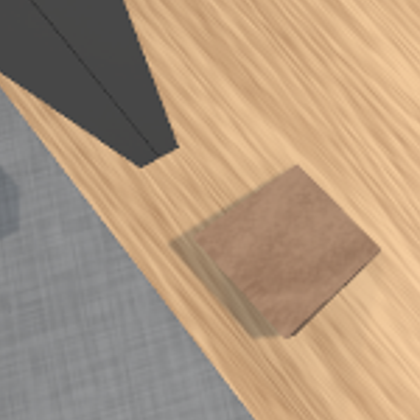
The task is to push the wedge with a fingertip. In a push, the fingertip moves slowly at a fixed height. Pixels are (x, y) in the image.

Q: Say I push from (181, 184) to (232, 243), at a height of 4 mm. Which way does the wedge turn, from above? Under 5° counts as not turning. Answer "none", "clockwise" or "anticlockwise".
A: anticlockwise
